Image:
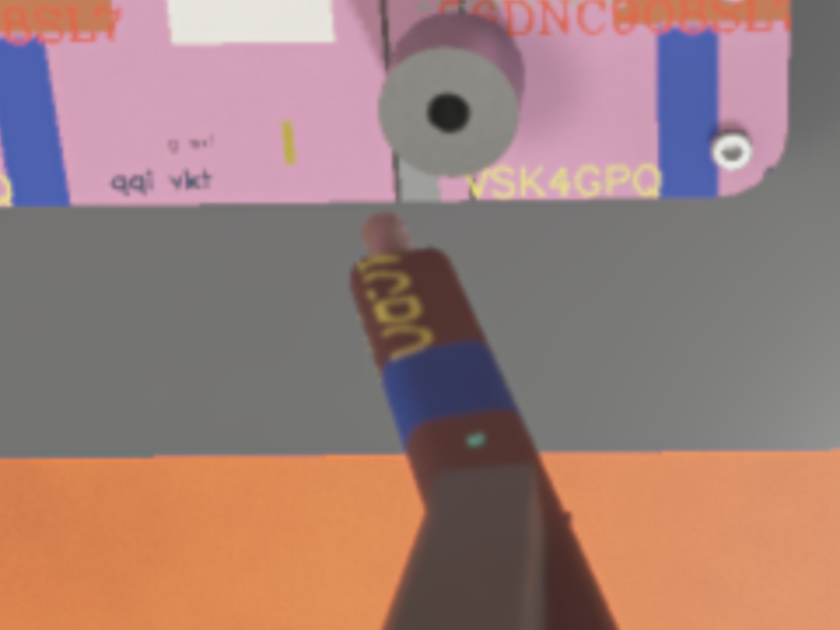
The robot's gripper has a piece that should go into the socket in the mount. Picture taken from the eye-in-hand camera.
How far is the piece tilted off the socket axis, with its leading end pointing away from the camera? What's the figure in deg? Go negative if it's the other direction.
6
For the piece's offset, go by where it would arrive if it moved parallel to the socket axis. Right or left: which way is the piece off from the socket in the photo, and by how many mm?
Left, 3.2 mm
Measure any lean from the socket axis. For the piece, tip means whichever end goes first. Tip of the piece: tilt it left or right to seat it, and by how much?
Right by 15°
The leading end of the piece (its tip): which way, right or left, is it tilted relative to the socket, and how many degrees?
Left, 15°
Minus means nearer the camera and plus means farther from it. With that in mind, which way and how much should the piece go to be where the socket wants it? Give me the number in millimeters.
-1.1 mm
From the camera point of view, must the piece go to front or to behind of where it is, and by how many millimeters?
To front, 1.1 mm
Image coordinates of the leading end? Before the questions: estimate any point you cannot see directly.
(381, 226)
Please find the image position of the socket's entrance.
(448, 113)
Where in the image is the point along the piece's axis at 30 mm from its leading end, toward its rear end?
(450, 400)
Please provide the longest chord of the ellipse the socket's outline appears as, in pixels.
43 px
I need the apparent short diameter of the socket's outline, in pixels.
39 px
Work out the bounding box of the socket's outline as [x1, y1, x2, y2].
[426, 93, 470, 133]
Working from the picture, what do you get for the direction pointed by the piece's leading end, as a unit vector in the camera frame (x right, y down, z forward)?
[-0.27, -0.38, 0.89]
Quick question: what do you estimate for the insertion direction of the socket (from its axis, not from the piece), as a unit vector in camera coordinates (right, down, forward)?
[0.02, -0.42, 0.91]
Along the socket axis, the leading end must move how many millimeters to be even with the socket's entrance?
23.6 mm
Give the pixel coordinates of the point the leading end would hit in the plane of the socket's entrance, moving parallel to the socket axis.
(413, 115)
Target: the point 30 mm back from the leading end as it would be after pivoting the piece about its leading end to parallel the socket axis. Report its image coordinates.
(327, 421)
